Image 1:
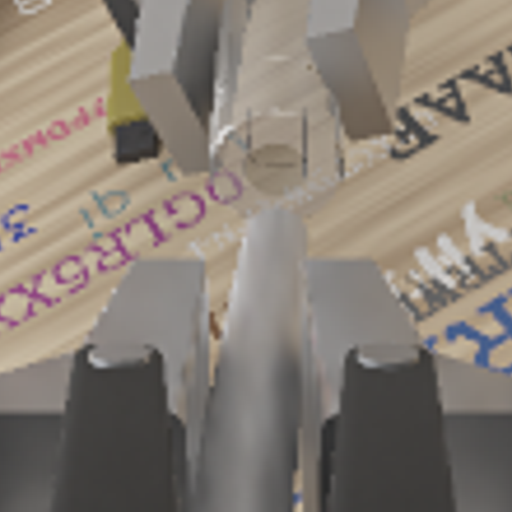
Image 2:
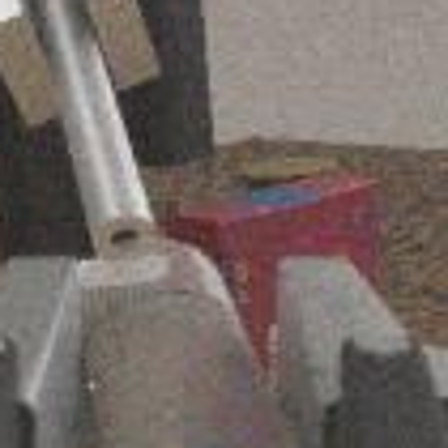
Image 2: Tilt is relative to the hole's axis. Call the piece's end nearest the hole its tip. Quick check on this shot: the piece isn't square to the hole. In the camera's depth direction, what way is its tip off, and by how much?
Away from the camera, 19°
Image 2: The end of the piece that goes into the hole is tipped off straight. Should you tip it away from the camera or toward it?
toward
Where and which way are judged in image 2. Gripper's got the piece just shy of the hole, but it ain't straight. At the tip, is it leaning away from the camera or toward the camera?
Away
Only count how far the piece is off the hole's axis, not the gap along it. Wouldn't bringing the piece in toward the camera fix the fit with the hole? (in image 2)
No
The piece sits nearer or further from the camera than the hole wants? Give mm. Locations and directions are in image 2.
Nearer, 1.5 mm.
